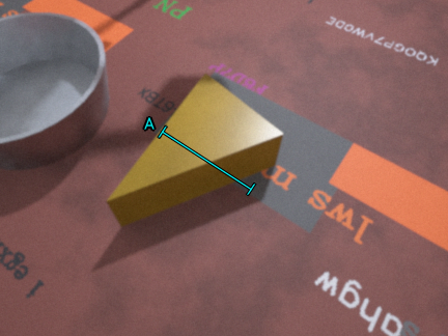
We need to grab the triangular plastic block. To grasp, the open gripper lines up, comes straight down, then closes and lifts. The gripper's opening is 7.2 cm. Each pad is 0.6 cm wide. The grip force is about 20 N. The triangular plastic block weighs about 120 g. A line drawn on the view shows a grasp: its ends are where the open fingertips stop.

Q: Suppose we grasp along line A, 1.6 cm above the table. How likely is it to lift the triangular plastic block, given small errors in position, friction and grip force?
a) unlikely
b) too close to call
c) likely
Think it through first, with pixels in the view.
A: Open fingertips: (162, 131) and (251, 189)
Way in: clear.
The fingers overlap it by 2.1 cm from their tips.
Width at the pads: 4.6 cm
Once gripped, the pads press on it about 20° from head-on.
Weight: about 120 g
Center of mass: (202, 147), 0.5 cm horizontally from the middle of where it's gripped
The pads can hold that.
Answer: c
